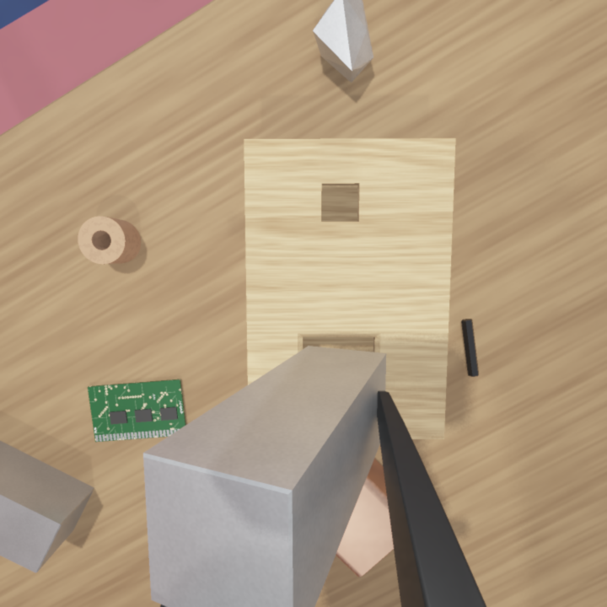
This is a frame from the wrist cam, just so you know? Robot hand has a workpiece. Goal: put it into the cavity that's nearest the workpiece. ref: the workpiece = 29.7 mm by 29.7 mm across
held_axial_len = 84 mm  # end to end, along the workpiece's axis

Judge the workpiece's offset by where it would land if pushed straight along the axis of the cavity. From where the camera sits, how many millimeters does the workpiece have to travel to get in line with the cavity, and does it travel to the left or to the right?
1 mm, to the left
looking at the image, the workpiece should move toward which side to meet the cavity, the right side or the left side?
the left side
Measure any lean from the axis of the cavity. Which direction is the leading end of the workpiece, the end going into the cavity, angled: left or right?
right
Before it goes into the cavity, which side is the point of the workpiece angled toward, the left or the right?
It's angled toward the right.
